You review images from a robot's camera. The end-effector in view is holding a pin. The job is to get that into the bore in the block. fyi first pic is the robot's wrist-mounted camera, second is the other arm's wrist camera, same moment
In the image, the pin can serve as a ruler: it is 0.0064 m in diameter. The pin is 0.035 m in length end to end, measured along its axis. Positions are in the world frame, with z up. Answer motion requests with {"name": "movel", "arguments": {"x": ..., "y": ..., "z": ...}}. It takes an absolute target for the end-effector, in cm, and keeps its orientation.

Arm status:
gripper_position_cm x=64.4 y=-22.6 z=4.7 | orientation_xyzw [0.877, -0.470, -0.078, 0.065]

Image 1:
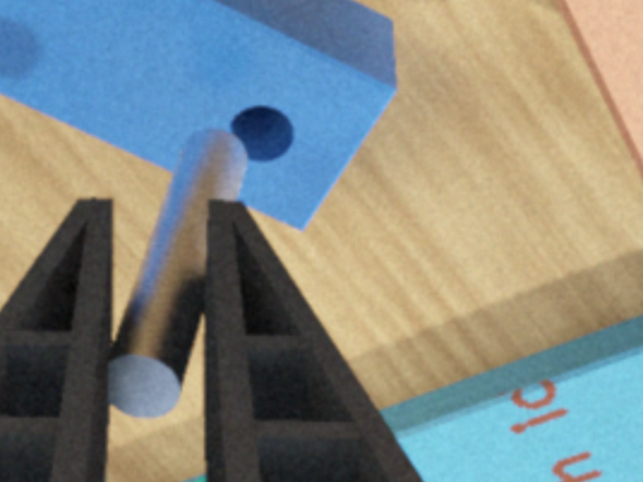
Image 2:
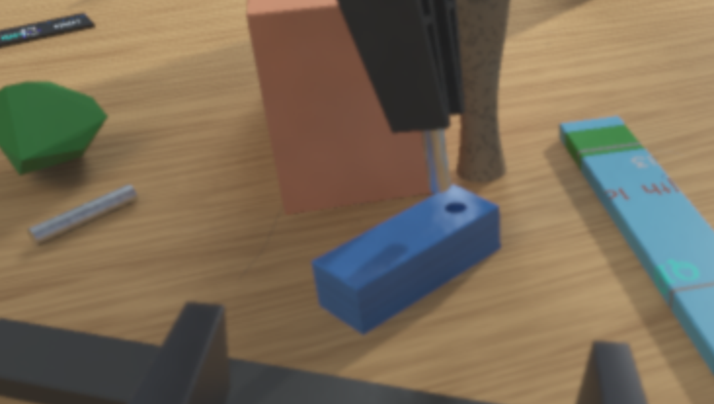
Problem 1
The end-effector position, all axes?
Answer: x=64.4 y=-22.6 z=4.7

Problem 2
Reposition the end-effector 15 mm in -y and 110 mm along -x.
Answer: {"name": "movel", "arguments": {"x": 53.4, "y": -24.1, "z": 4.7}}

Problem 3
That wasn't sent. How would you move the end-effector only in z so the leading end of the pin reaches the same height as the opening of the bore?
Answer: {"name": "movel", "arguments": {"x": 64.4, "y": -22.6, "z": 3.8}}
